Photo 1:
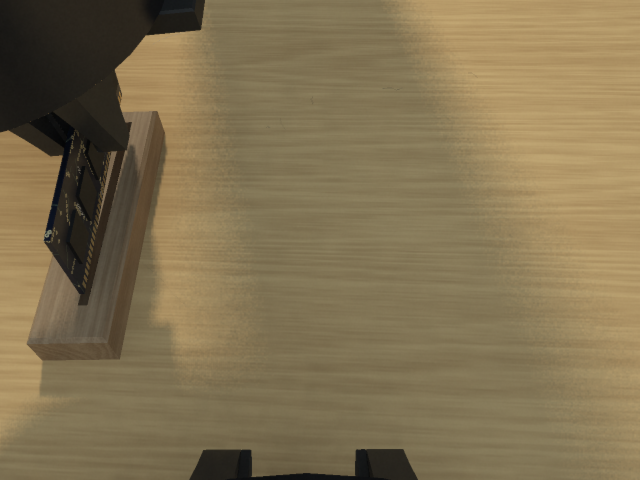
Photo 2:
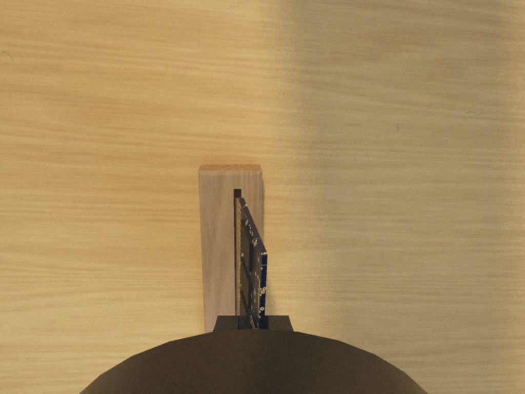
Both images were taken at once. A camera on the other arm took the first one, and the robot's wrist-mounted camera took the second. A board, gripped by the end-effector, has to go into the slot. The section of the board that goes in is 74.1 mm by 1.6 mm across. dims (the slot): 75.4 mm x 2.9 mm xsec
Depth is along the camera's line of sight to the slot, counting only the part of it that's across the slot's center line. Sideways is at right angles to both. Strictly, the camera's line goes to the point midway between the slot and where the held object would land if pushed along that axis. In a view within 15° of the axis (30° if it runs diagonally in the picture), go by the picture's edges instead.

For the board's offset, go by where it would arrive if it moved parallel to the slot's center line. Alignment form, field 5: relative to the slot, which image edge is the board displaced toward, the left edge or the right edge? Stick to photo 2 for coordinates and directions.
Right edge
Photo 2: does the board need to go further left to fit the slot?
yes
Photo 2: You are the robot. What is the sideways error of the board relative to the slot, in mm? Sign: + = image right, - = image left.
+0.6 mm
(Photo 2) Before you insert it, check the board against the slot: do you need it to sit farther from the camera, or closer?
Farther
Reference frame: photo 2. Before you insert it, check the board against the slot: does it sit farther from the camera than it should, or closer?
Closer
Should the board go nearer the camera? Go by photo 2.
No
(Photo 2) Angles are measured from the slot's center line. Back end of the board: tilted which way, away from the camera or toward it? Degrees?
Away from the camera, 8.4°
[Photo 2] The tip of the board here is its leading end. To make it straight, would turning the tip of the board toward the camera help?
No
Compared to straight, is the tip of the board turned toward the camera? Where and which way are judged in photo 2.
Yes
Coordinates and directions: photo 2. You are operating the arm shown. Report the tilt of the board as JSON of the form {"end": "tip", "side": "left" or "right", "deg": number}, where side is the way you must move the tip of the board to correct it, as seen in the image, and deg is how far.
{"end": "tip", "side": "right", "deg": 7.2}
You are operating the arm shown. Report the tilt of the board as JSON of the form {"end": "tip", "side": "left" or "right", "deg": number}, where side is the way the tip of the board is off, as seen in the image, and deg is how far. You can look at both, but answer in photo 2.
{"end": "tip", "side": "left", "deg": 7.2}
